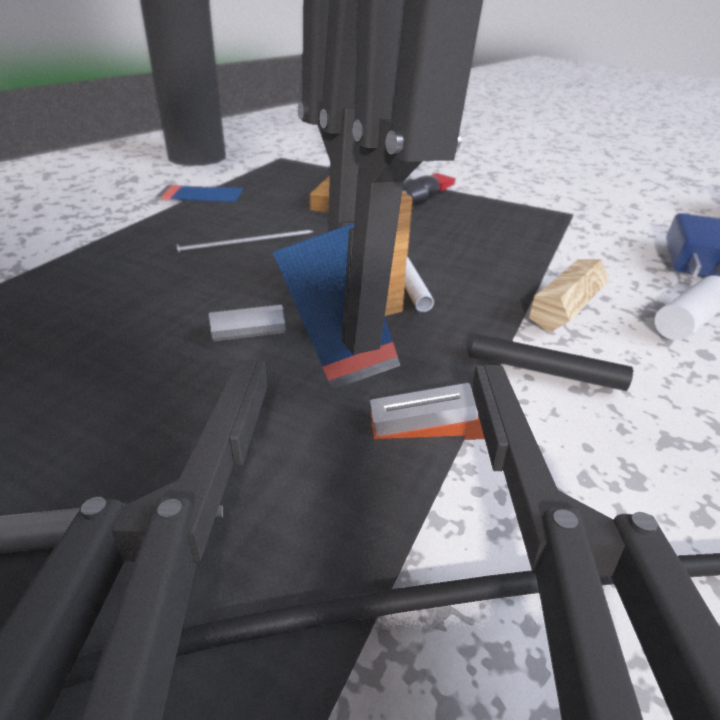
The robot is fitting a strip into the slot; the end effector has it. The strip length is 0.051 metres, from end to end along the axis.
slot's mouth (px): [422, 402]

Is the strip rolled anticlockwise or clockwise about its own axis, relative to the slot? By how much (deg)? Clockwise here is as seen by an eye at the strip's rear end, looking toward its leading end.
anticlockwise, 6 degrees
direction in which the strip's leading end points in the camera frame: [0.28, 0.74, 0.61]
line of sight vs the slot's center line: 47 degrees
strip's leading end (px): [366, 376]
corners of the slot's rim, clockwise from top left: [385, 406], [458, 394], [460, 398], [385, 410]

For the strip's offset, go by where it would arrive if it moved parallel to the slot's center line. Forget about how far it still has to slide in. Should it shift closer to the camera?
Yes
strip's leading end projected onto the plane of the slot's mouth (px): [370, 396]
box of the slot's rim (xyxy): [385, 394, 460, 410]

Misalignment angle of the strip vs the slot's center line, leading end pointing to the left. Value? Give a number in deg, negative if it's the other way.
-7
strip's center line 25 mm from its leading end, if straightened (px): [353, 313]

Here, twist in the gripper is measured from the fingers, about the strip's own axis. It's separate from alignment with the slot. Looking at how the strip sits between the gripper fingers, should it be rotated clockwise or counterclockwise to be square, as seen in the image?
Counterclockwise
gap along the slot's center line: 9 mm
